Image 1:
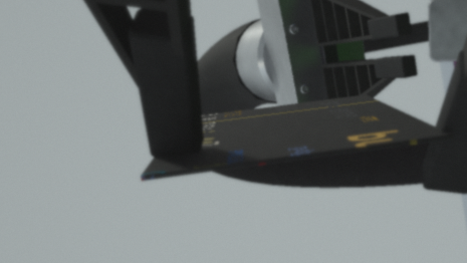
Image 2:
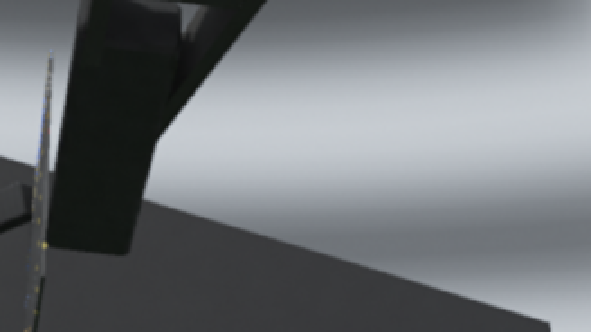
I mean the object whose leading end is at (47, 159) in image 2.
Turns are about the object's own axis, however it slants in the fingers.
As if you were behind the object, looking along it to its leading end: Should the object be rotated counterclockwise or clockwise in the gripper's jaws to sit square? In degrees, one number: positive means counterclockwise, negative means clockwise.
-14
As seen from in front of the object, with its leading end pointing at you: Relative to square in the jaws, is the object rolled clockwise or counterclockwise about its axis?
Clockwise
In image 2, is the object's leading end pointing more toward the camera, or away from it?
Toward
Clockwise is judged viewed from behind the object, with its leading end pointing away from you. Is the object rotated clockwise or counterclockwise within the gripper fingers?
Counterclockwise
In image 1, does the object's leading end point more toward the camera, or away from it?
Away
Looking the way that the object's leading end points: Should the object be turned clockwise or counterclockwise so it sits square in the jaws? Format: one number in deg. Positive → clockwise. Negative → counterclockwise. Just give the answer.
14
